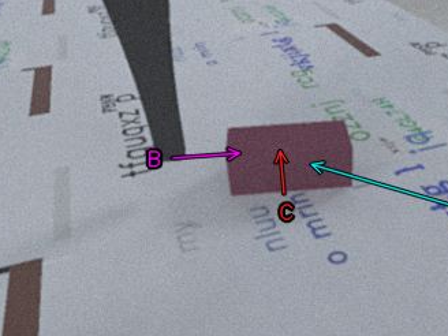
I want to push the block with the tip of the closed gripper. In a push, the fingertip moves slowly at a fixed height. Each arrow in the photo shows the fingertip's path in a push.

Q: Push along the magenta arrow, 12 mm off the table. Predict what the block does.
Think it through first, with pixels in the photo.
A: The push goes from (172, 158) to (239, 153).
In the photo, it goes mostly right.
The center of mass is at (289, 156). Projected to the push's height, it's at (288, 149).
The push's line passes through the center of mass.
Pushing right, through the center of mass, slides it with almost no turn.
Answer: It slides along with almost no turn.
